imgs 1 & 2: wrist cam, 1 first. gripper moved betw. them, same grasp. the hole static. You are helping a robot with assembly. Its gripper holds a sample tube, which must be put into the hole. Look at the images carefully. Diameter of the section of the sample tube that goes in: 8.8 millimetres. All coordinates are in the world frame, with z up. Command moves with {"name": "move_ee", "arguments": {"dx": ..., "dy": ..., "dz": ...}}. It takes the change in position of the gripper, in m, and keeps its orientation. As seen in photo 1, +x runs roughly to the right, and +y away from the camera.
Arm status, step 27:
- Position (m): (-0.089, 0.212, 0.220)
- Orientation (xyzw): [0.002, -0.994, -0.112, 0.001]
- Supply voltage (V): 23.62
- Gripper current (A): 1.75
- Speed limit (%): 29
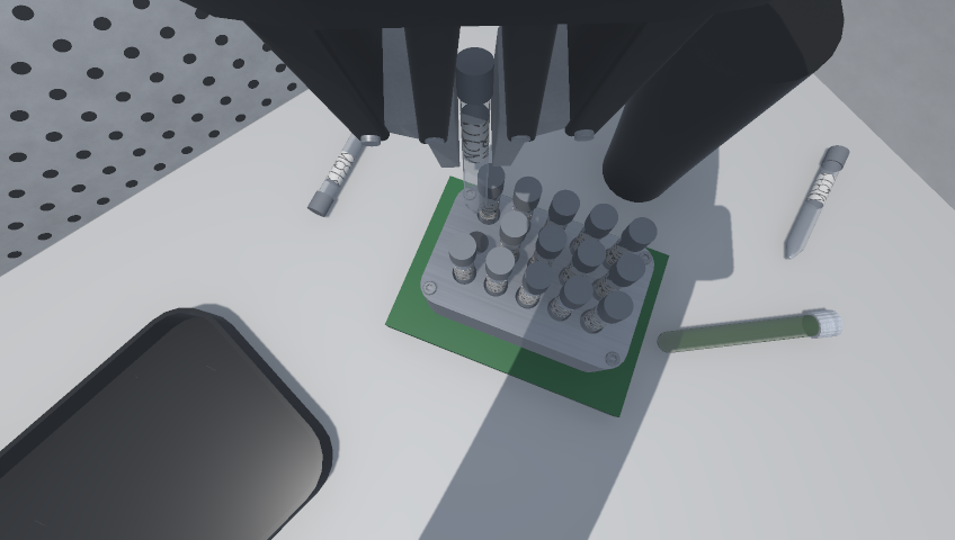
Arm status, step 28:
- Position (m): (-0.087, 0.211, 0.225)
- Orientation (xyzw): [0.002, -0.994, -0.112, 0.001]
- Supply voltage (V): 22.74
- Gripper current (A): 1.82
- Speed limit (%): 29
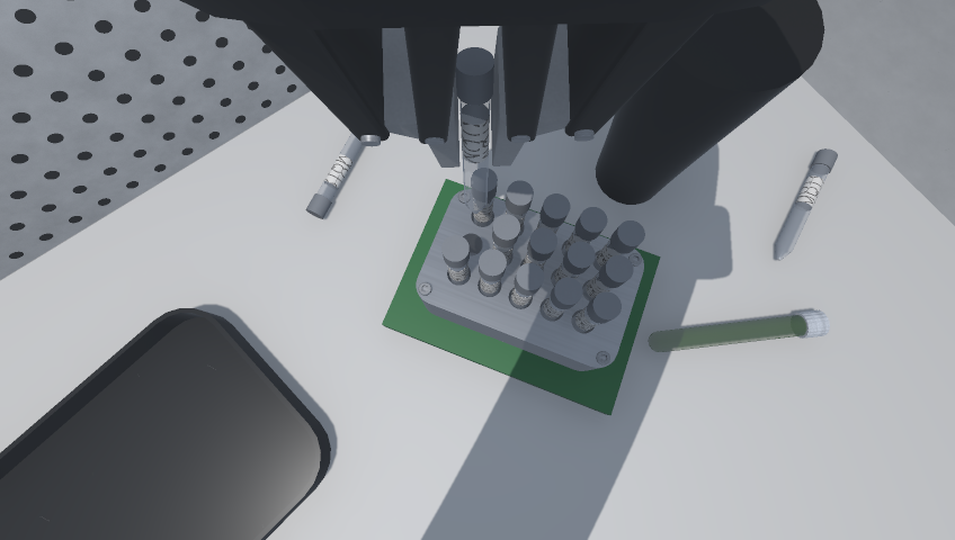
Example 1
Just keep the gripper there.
{"name": "move_ee", "arguments": {"dx": 0.000, "dy": 0.000, "dz": 0.000}}

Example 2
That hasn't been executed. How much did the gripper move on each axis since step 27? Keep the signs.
(0.002, -0.001, 0.005)

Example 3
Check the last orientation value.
[0.002, -0.994, -0.112, 0.001]
